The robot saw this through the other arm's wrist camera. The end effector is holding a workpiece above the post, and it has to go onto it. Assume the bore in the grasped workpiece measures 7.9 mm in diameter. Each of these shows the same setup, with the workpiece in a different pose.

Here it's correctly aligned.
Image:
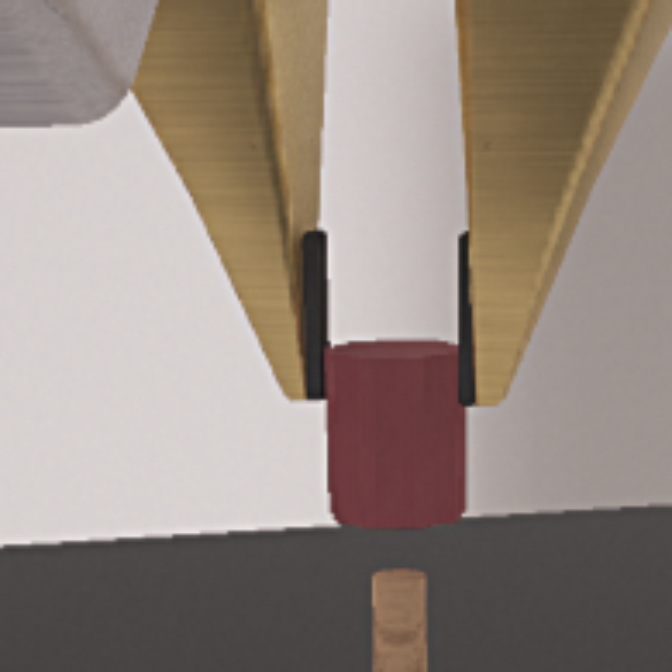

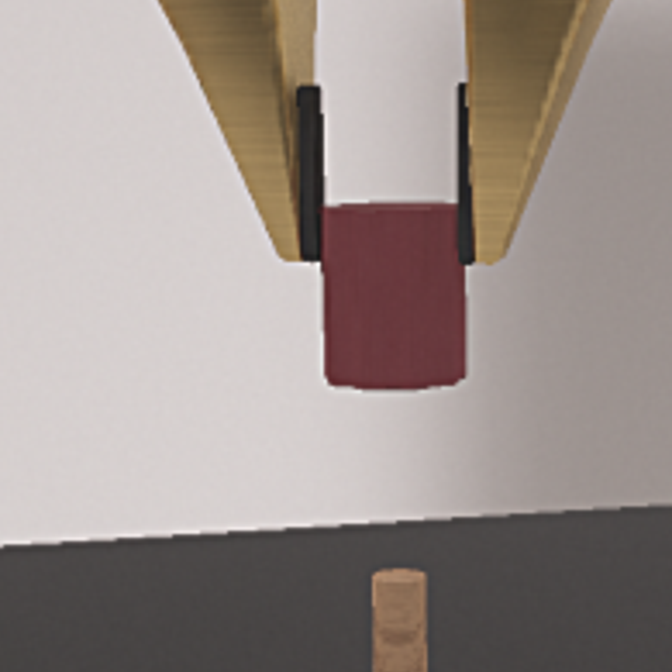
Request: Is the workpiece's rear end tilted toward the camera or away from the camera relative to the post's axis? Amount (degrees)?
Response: 0.0 degrees
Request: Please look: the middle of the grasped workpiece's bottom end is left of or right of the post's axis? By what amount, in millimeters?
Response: Left, 0.1 mm
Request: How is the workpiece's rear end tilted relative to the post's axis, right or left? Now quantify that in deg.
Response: 0.0 degrees
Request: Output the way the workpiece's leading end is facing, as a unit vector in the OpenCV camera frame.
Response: [0.01, 0.95, 0.31]

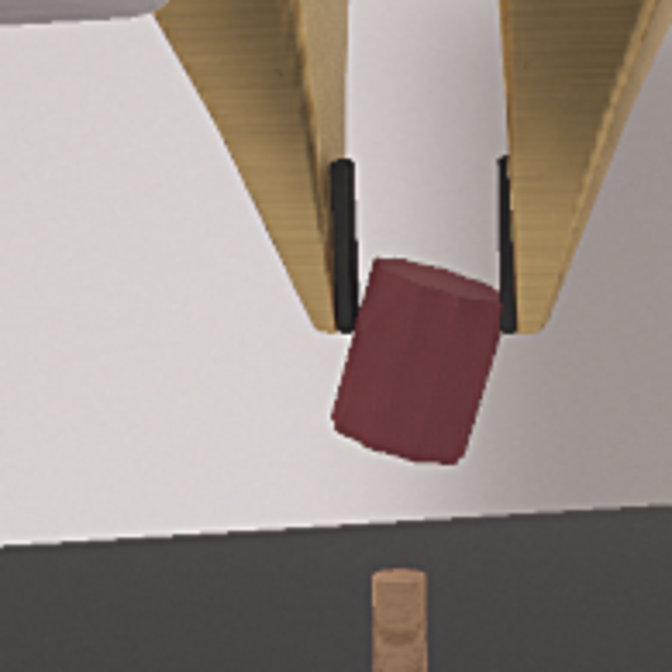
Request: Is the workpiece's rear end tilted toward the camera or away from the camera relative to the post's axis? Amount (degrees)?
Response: Toward, 3.9 degrees
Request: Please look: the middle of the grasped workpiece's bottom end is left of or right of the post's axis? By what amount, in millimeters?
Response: 0.0 mm
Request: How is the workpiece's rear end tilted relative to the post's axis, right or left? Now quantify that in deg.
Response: Right, 16.7 degrees
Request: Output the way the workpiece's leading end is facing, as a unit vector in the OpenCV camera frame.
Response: [-0.27, 0.89, 0.36]

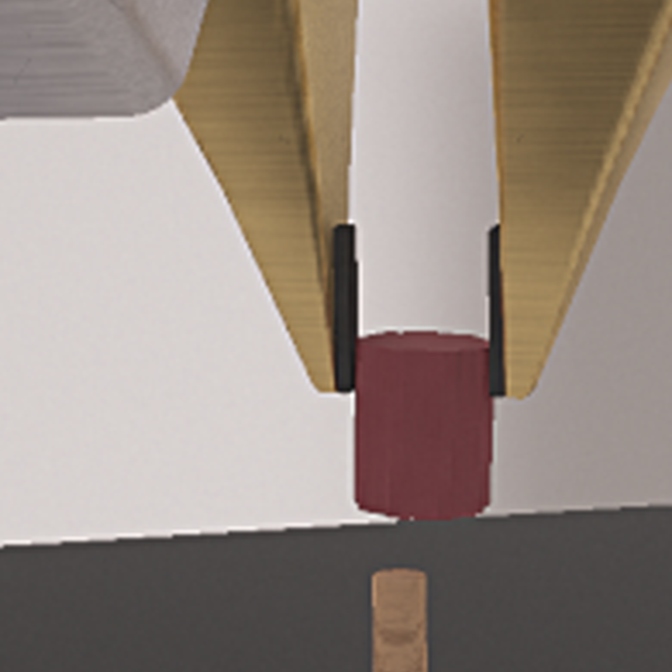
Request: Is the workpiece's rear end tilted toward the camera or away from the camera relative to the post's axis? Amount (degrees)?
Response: Toward, 0.6 degrees
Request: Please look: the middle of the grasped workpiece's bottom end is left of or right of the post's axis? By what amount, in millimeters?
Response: Right, 3.3 mm
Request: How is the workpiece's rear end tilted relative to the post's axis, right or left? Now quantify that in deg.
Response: Right, 2.3 degrees
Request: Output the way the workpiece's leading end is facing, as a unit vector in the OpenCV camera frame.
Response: [-0.03, 0.95, 0.32]

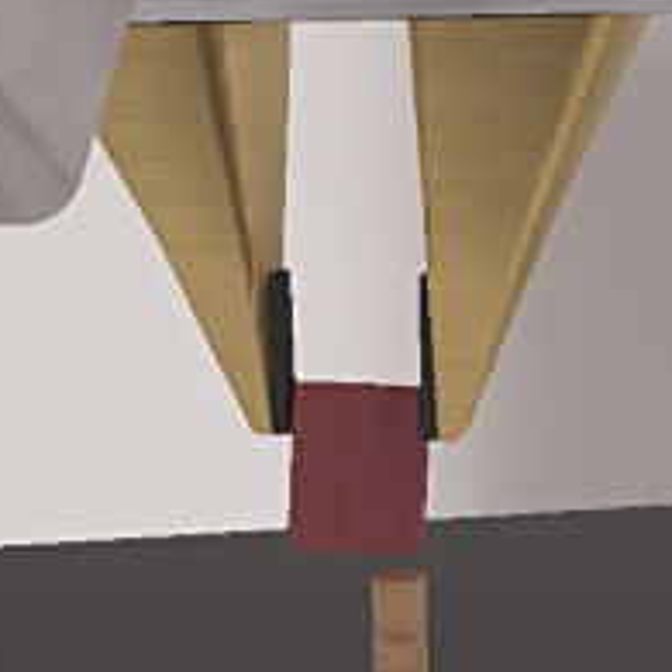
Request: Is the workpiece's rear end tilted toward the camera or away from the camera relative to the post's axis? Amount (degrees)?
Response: Away, 9.9 degrees
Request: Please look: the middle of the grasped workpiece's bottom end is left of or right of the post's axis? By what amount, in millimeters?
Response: Left, 6.2 mm
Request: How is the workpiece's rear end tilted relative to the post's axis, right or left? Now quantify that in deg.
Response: Right, 3.7 degrees
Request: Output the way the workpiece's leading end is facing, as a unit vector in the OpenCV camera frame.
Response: [-0.05, 0.99, 0.14]

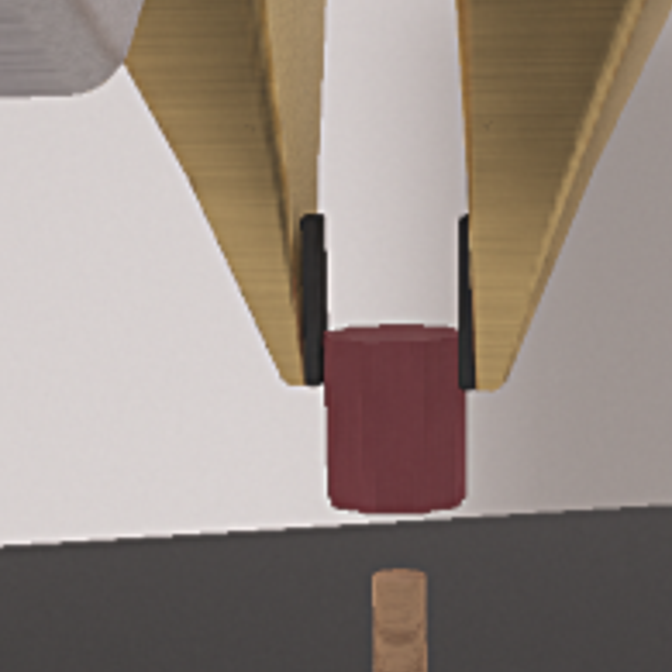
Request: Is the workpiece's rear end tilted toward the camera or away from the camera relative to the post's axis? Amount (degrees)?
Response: 0.0 degrees
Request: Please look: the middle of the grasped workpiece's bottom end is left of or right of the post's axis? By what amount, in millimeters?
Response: Left, 0.1 mm
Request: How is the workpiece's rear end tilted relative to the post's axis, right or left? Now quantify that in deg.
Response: 0.0 degrees
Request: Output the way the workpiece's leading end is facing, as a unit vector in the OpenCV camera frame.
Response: [0.01, 0.95, 0.31]

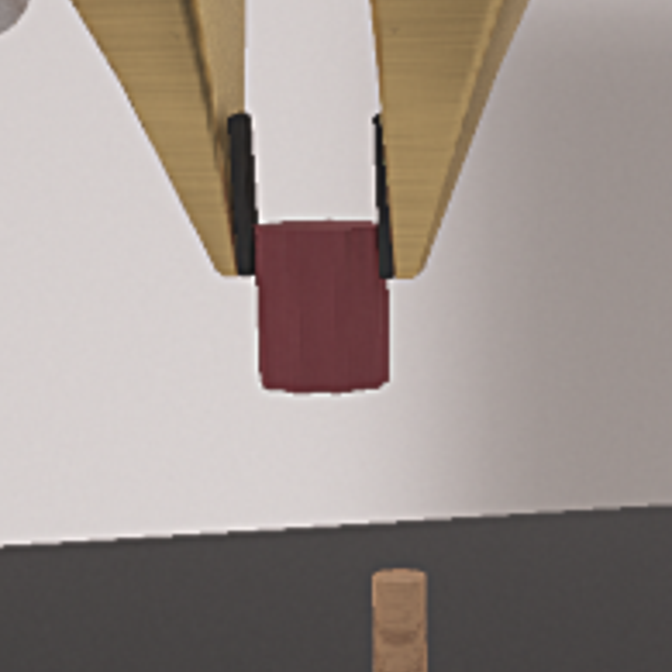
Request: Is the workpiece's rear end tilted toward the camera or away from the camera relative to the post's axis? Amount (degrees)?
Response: 0.0 degrees
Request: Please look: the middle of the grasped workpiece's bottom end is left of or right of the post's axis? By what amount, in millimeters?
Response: Left, 10.3 mm
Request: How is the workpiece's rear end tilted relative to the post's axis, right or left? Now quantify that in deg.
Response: 0.0 degrees
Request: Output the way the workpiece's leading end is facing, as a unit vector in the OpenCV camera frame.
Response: [0.01, 0.95, 0.31]

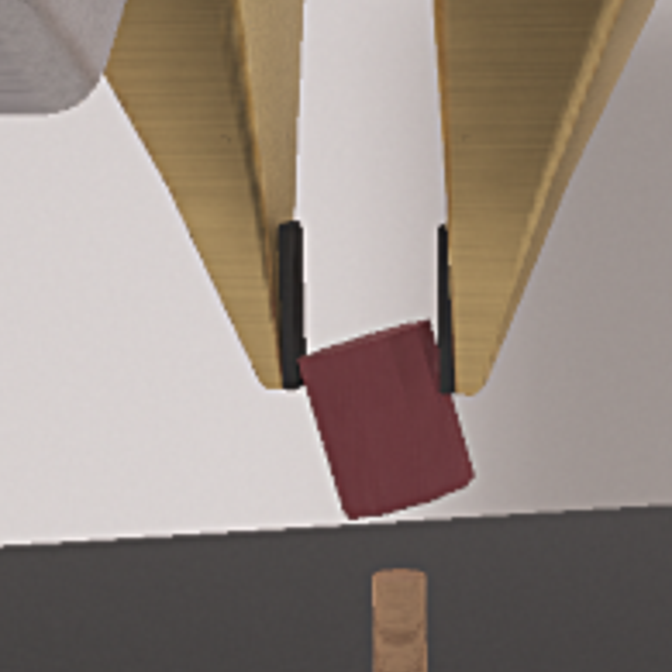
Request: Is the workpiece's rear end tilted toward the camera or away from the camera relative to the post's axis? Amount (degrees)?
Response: Away, 3.7 degrees
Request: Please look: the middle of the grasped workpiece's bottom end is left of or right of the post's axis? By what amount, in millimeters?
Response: Right, 1.7 mm
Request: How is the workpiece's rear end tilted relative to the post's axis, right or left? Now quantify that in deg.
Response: Left, 15.5 degrees
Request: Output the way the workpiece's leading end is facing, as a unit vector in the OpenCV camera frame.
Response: [0.28, 0.93, 0.24]
